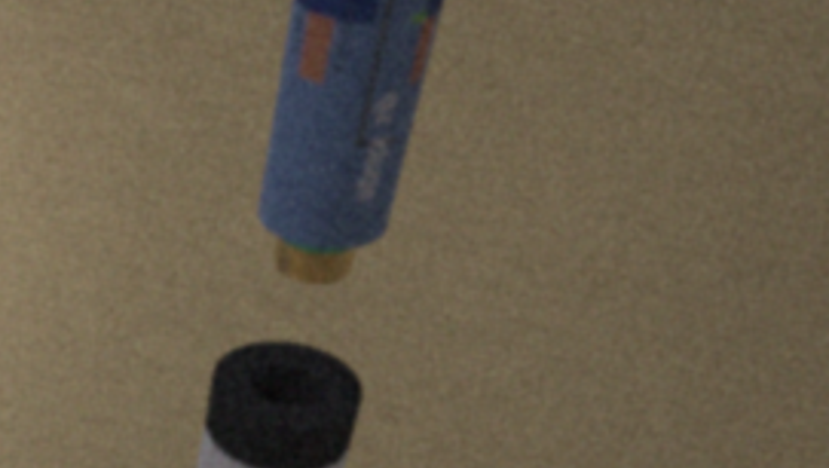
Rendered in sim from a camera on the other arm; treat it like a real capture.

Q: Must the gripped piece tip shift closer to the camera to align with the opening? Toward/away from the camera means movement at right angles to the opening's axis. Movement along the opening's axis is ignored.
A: No
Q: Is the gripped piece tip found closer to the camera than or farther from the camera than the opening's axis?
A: Closer
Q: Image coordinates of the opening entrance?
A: (286, 383)
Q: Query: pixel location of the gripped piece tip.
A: (312, 265)
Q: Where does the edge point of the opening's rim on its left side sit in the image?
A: (249, 376)
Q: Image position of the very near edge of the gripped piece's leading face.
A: (308, 284)
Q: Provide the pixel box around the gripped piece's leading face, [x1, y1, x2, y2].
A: [274, 246, 350, 284]
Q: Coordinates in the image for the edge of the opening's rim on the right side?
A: (324, 389)
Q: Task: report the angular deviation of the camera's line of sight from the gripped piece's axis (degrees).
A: 59.8 degrees
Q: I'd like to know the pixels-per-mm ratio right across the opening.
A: 8.5
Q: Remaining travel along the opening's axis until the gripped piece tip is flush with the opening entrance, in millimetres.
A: 18 mm
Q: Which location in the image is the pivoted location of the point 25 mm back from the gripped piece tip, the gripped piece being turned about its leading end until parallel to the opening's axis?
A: (359, 39)
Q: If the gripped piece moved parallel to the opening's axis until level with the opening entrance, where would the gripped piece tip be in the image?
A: (285, 393)
